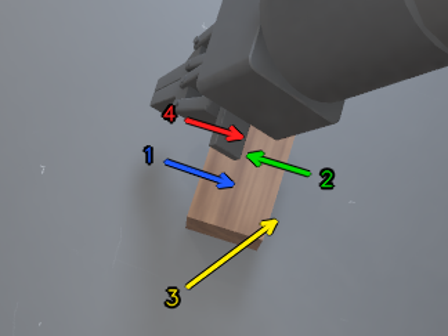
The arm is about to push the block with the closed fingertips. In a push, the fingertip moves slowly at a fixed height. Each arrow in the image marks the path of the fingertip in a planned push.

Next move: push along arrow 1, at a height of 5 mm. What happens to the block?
It slides along with almost no turn.
